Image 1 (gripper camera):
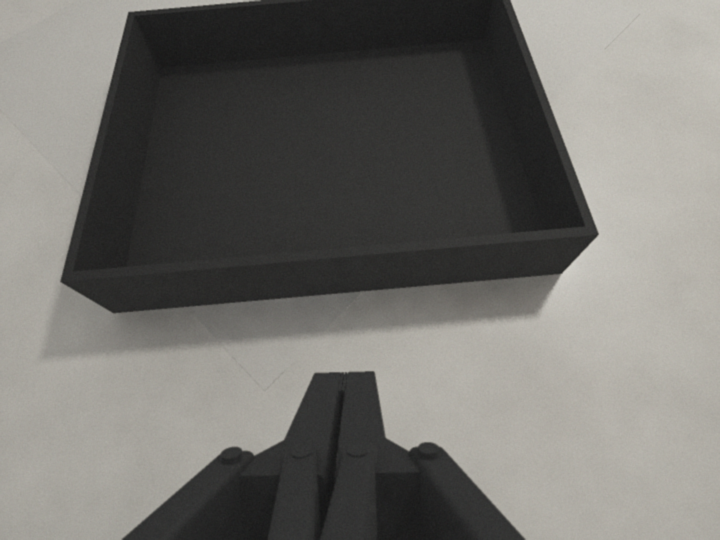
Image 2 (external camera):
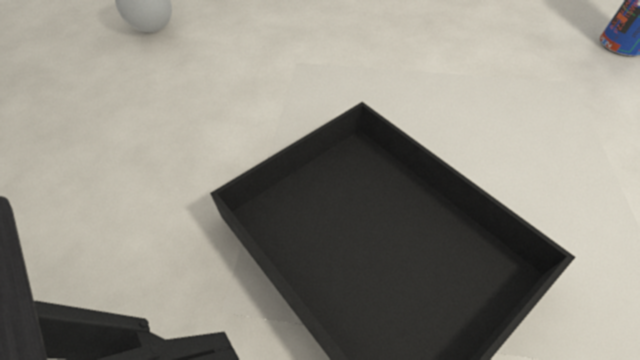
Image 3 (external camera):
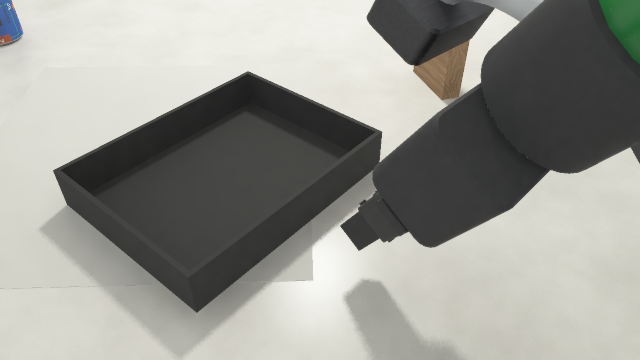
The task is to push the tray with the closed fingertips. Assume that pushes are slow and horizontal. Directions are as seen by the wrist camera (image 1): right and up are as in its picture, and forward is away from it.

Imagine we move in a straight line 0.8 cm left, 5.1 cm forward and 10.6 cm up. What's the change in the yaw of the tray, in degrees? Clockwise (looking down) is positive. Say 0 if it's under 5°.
0
